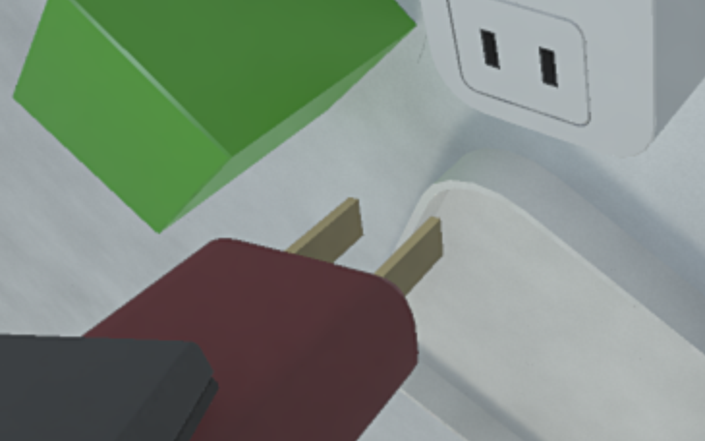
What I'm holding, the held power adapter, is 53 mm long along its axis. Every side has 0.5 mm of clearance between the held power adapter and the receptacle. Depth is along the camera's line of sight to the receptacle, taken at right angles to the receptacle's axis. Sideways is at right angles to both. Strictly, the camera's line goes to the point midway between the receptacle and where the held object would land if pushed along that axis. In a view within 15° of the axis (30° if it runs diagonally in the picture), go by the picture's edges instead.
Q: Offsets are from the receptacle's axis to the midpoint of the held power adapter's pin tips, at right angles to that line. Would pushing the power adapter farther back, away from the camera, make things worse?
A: No

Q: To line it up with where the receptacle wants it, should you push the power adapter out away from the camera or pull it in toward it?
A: Push out

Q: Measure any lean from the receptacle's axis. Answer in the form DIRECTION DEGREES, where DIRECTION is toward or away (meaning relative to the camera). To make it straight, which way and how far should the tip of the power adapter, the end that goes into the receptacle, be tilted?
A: toward 14

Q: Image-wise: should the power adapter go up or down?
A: Up

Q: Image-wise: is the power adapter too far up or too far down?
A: Too far down

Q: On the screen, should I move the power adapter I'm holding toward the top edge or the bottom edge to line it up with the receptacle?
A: top
